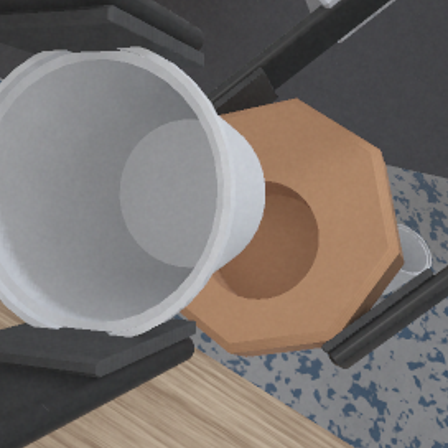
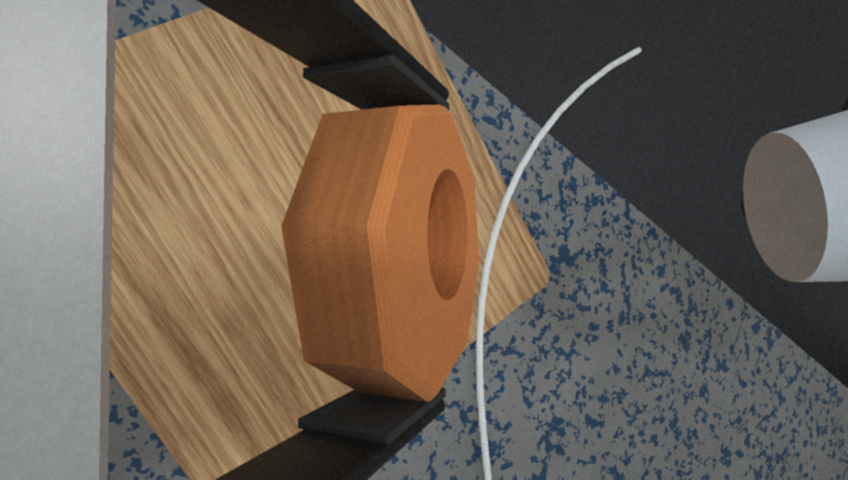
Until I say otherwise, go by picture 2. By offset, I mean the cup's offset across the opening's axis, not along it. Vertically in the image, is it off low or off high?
High
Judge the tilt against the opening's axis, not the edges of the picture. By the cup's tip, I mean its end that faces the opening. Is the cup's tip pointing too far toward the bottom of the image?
Yes
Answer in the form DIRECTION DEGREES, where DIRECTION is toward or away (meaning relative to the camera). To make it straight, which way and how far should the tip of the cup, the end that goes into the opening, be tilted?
away 10
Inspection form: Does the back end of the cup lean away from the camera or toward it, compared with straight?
The back end leans 10° away from the camera.
